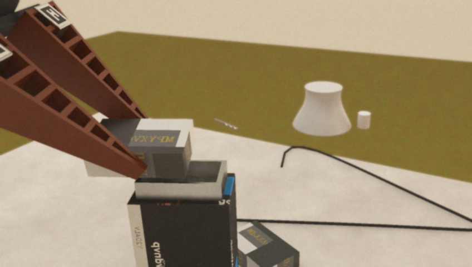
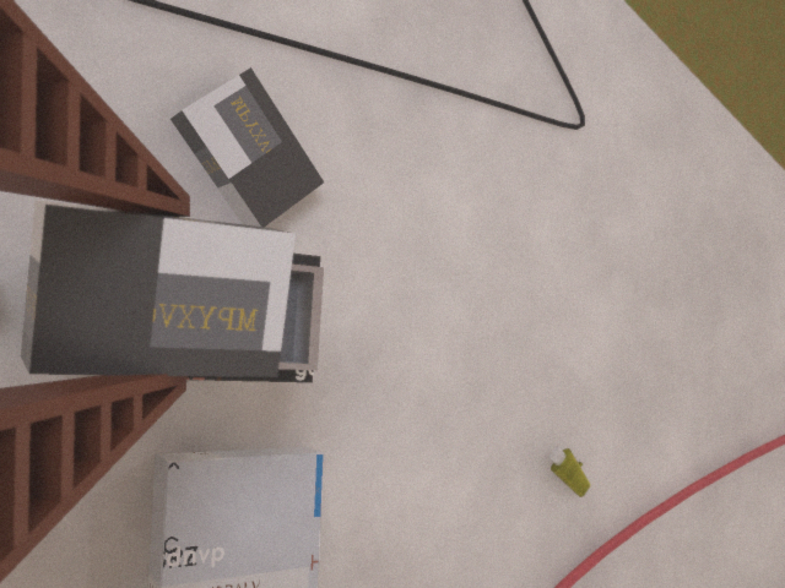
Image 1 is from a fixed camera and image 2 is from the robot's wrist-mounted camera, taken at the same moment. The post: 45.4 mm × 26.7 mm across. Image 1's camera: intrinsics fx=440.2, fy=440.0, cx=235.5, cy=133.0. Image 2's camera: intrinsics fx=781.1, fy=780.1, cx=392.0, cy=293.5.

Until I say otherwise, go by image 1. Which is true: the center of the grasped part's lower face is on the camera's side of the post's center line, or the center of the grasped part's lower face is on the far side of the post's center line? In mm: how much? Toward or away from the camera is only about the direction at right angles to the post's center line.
Far side, 10.3 mm
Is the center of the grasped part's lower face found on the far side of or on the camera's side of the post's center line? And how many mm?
Far side, 10.3 mm
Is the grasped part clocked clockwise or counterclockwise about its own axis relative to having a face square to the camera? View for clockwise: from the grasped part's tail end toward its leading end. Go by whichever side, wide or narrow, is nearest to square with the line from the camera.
Clockwise
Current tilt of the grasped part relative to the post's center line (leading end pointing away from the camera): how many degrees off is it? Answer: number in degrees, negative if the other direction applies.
10
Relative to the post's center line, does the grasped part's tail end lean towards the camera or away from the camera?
Towards
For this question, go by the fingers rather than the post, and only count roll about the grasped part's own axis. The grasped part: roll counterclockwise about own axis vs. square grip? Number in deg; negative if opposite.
-3
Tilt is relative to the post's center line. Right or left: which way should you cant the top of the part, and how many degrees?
Right, 2 degrees
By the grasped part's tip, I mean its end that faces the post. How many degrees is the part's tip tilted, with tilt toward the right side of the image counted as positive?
2°
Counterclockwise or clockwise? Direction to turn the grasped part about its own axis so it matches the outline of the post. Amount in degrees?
Clockwise, 1°
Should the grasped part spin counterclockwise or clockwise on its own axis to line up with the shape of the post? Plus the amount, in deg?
Clockwise, 1°
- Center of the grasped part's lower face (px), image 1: (144, 158)
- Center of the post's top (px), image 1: (182, 170)
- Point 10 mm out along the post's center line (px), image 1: (180, 154)
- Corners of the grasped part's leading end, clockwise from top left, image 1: (107, 141), (195, 142), (185, 178), (88, 177)
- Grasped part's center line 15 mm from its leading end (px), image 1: (139, 136)
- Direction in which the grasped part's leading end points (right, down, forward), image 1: [0.03, 0.84, 0.55]
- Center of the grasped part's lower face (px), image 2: (153, 287)
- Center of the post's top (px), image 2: (237, 312)
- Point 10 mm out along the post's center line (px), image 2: (252, 313)
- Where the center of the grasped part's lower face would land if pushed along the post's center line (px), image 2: (147, 288)
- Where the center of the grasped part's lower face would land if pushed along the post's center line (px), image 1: (145, 166)
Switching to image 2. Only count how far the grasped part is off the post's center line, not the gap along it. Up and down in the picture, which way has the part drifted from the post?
Up
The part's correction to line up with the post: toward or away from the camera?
Away
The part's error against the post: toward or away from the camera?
Toward
